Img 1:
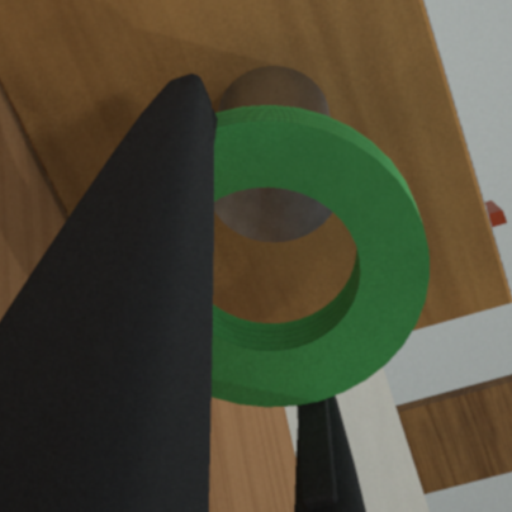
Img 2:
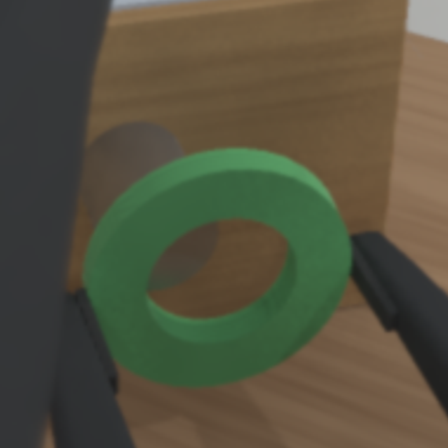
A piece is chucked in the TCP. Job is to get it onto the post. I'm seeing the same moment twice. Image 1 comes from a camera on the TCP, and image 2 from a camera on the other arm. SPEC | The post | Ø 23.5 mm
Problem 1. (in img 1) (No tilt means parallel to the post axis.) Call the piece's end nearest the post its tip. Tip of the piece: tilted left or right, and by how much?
Right by 2°
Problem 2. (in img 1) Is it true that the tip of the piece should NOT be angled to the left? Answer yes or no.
no
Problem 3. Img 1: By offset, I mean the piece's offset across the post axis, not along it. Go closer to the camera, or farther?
Closer.
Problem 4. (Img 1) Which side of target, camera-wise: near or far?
Far.
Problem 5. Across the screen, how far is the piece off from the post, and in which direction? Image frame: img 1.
0.9 mm to the left
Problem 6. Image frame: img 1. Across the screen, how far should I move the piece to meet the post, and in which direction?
0.9 mm to the right
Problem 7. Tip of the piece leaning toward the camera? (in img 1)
No
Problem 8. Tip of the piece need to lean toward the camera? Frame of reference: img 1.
Yes
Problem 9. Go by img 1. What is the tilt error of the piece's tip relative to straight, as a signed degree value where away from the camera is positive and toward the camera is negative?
+4°
